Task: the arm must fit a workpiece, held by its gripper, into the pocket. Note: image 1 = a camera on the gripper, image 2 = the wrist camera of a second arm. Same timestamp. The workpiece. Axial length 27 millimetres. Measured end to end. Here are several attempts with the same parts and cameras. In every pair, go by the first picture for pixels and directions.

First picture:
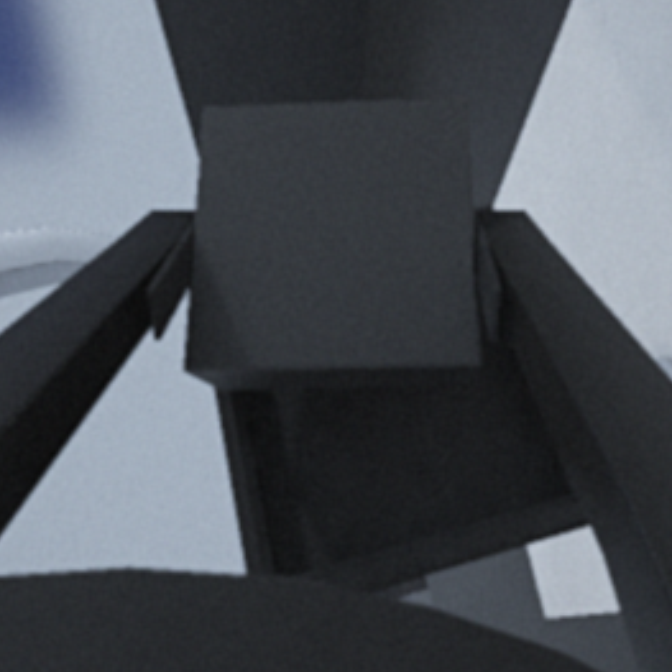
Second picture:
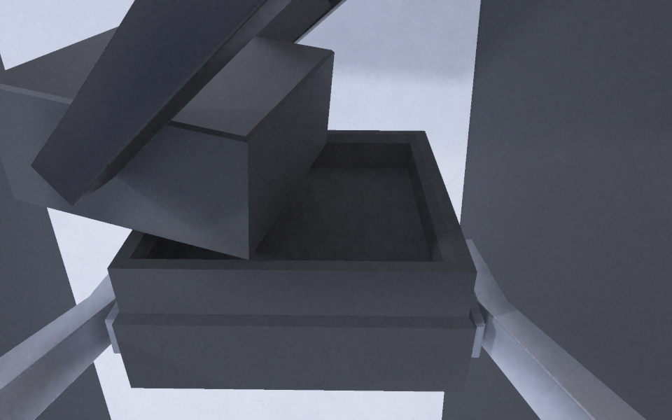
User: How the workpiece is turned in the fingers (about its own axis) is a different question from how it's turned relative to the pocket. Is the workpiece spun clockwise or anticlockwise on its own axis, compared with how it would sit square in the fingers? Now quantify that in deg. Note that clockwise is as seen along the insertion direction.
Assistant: 1° anticlockwise
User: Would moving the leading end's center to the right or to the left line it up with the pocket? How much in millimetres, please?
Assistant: 5.5 mm right
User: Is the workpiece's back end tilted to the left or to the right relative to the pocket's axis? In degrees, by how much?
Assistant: 3° left
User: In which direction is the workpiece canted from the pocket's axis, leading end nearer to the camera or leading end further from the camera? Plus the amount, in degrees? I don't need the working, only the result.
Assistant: 6° further
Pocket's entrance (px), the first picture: [386, 387]
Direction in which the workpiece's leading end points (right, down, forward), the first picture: [0.05, 0.33, 0.94]

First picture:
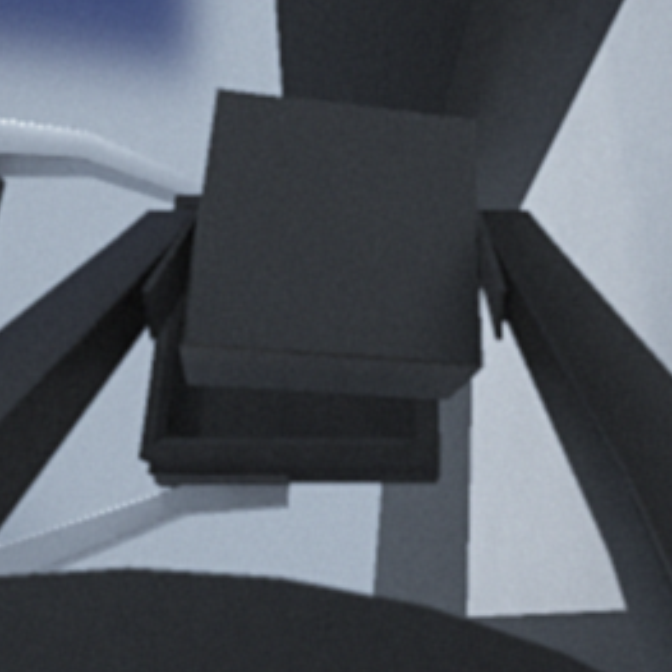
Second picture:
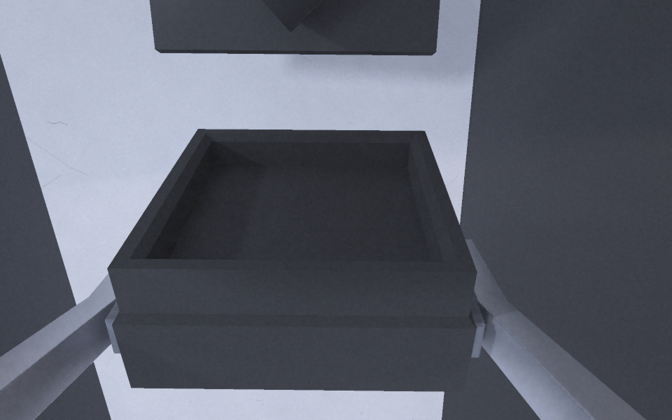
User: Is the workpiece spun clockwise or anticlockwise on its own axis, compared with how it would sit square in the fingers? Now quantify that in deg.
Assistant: 1° clockwise
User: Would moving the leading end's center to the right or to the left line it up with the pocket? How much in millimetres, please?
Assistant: 9.9 mm left
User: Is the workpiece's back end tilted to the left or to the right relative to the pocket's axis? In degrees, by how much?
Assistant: 10° right
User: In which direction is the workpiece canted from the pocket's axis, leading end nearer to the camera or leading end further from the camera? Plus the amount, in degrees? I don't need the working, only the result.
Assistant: 3° further
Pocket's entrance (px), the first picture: [296, 316]
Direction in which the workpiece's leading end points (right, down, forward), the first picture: [-0.19, 0.42, 0.89]

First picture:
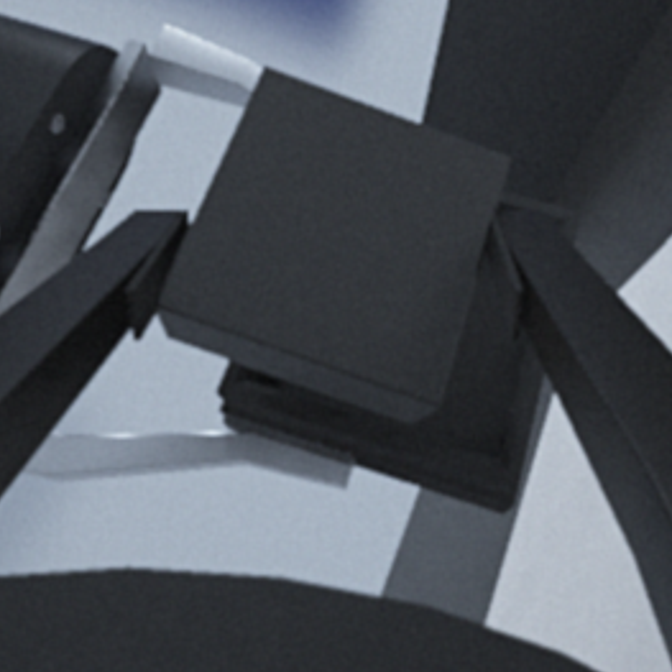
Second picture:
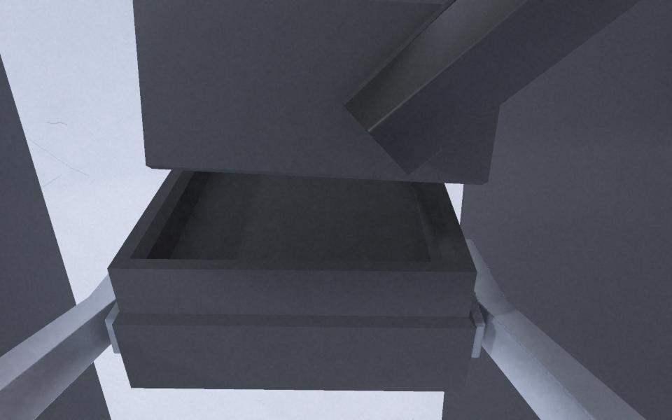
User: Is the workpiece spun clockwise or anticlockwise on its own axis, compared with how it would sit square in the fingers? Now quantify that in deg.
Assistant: 18° clockwise
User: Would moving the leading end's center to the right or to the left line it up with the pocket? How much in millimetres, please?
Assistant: 17.2 mm right
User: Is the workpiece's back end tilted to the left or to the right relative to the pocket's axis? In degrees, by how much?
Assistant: 10° right
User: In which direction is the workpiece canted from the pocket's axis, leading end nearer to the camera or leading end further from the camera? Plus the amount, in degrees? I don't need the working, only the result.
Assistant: 6° further
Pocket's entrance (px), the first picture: [408, 297]
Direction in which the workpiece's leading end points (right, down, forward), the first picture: [-0.17, 0.34, 0.92]

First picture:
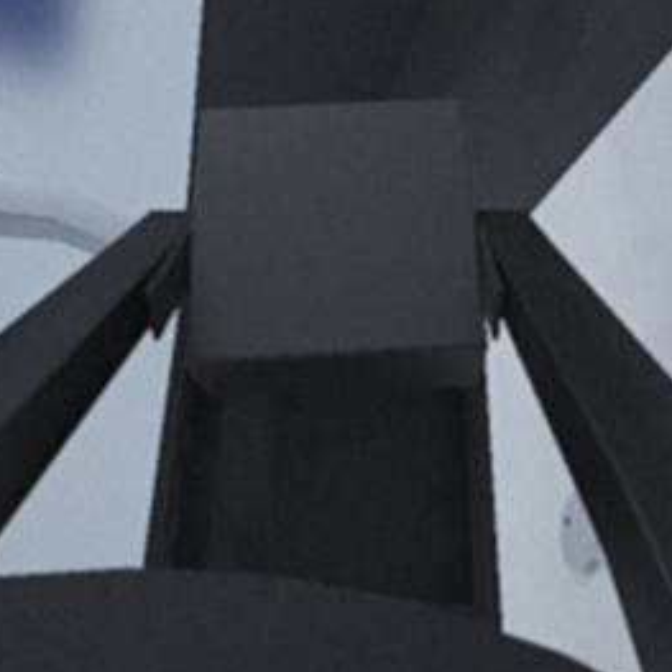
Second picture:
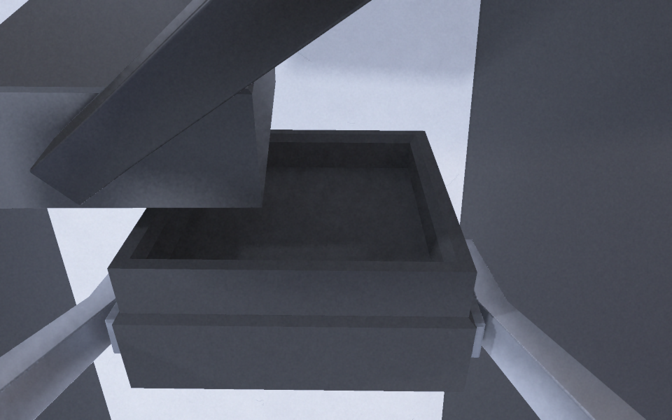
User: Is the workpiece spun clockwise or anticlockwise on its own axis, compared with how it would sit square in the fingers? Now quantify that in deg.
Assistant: 3° anticlockwise
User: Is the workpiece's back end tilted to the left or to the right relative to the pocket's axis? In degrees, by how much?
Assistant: 10° left
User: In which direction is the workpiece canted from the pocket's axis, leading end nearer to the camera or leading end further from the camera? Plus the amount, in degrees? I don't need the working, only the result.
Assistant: 5° further
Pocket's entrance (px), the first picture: [332, 445]
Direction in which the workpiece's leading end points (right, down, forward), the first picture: [0.00, 0.44, 0.90]

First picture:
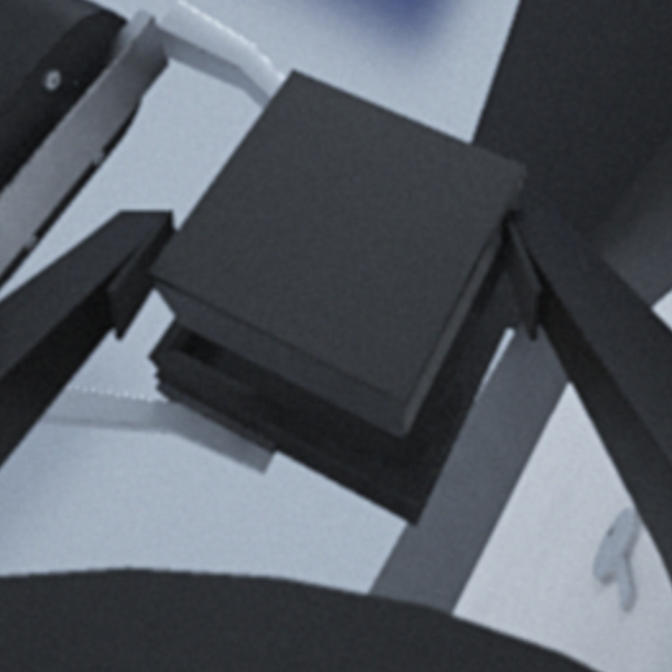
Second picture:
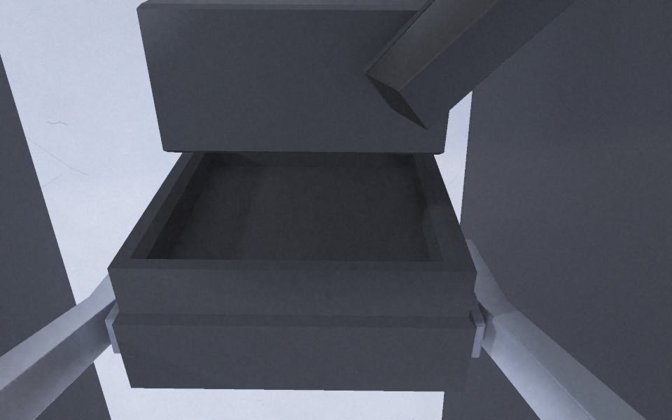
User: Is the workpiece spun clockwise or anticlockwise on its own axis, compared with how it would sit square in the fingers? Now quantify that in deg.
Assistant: 27° clockwise
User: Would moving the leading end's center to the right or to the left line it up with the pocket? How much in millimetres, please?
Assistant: 0.1 mm left
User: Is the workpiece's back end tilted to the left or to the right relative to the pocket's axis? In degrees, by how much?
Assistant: 0°
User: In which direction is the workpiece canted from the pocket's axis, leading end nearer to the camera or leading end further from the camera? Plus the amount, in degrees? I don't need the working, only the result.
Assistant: 0°
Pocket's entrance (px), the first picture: [351, 296]
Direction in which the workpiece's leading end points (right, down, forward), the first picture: [0.00, 0.45, 0.89]
